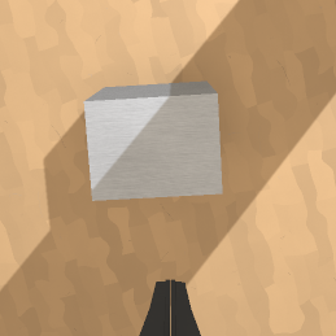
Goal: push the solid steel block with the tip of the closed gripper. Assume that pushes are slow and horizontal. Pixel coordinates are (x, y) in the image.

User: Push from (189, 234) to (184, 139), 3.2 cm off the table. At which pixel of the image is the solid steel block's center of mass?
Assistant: (156, 134)

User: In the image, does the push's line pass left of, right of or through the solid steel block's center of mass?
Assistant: Right of it

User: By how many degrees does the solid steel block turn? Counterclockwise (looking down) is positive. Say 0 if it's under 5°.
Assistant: 20
